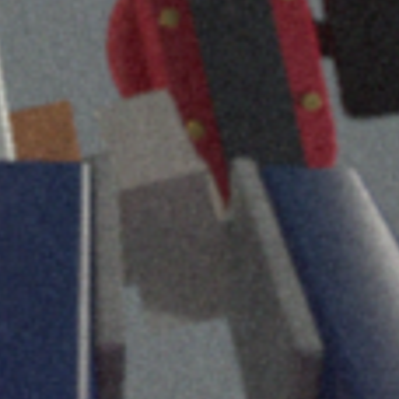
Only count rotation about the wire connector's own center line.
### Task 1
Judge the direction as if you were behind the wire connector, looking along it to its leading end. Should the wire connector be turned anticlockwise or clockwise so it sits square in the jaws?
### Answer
Clockwise
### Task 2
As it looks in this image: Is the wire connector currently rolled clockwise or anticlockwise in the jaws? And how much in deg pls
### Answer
14.6 deg anticlockwise
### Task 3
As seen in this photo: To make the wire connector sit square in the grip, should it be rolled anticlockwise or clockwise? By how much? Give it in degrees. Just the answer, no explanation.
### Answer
14.6 deg clockwise
